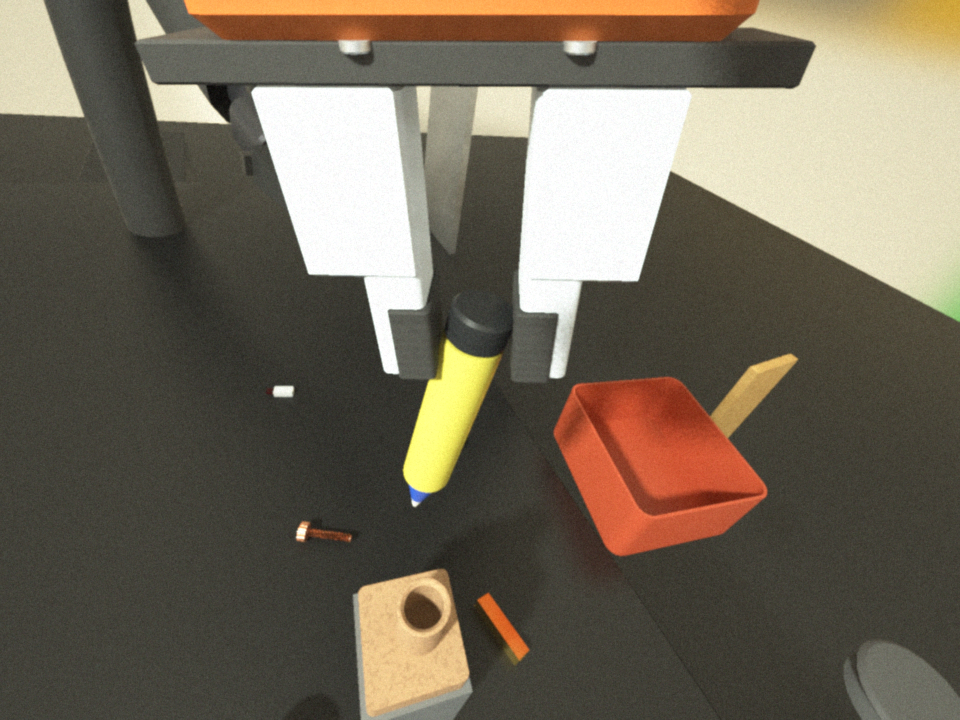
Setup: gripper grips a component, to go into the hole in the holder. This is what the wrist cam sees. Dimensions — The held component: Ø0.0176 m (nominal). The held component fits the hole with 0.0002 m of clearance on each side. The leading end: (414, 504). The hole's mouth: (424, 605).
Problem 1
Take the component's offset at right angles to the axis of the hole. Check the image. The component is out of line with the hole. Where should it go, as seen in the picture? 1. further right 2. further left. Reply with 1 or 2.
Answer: 1
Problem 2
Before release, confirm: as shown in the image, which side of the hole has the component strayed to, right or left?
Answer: Left
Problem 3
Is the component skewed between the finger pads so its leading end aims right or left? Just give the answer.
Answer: left
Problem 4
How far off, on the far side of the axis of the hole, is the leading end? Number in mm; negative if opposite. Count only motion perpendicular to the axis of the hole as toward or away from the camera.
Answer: 23
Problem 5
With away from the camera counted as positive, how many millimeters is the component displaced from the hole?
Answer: 23 mm
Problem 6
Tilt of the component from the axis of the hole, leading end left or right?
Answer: left
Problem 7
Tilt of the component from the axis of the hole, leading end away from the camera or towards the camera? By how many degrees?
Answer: 0.2 deg away
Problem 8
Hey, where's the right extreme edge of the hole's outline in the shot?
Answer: (444, 607)
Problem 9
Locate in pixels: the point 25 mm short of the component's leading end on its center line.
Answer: (426, 472)
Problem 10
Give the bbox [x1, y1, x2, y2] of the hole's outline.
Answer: [404, 583, 444, 628]
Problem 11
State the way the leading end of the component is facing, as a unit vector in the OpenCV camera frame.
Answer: [-0.28, 0.71, 0.64]
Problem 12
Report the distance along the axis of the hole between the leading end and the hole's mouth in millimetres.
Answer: 45 mm
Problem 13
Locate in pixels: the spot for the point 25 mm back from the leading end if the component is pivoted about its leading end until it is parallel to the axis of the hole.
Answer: (419, 470)
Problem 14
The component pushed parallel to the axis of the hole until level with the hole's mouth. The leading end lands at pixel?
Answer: (409, 551)
